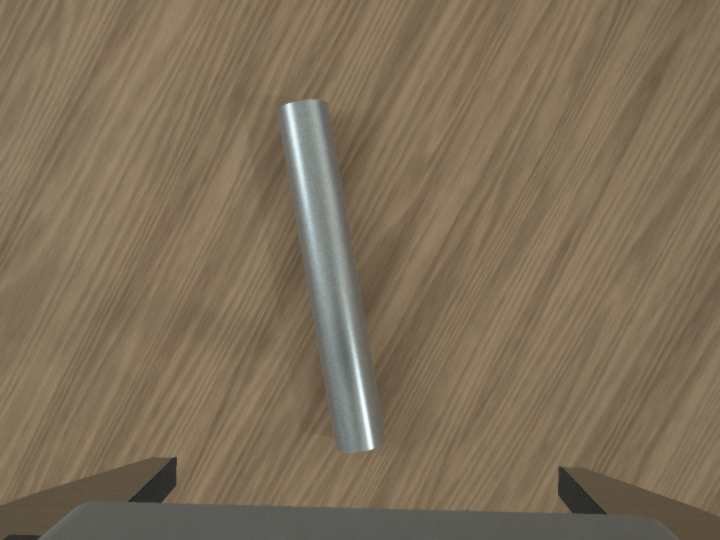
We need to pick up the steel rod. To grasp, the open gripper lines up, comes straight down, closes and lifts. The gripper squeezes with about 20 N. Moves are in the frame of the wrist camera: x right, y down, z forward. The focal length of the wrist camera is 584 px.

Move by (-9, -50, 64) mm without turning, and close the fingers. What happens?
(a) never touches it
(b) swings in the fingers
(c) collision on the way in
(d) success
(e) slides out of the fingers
e

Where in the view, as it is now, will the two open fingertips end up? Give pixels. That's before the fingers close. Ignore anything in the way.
(205, 279) and (475, 284)

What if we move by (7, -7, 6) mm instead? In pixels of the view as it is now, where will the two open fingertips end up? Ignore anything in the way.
(210, 438) and (576, 447)

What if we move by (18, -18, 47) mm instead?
(271, 371) and (564, 377)
